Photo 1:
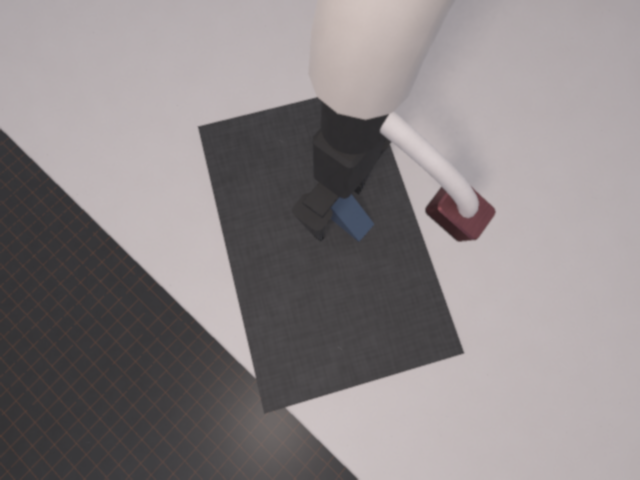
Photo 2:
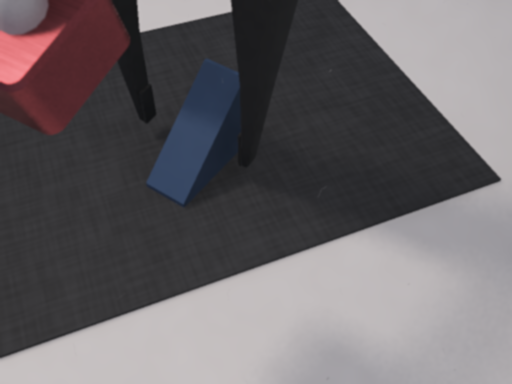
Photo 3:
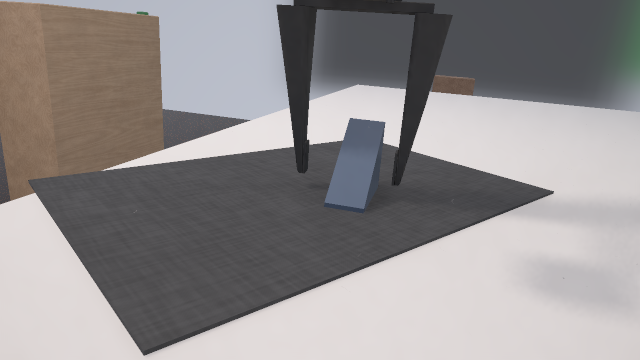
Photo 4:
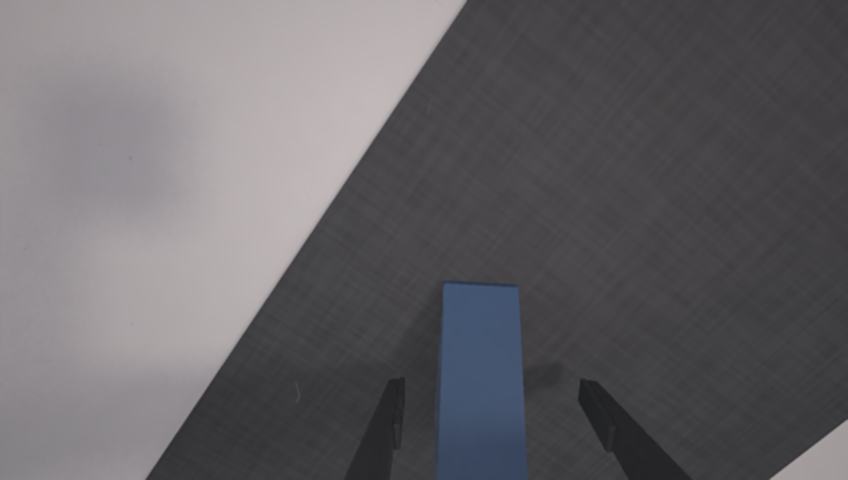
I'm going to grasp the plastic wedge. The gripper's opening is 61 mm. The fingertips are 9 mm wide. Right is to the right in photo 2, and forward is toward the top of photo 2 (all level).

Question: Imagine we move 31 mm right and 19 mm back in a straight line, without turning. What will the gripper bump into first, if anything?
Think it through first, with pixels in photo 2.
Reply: Path of the gripper's tip: (195, 139) to (251, 165)
Height above the table: 11 mm to 11 mm
After 23 mm, a finger hits the plastic wedge at (180, 139).
Answer: The plastic wedge
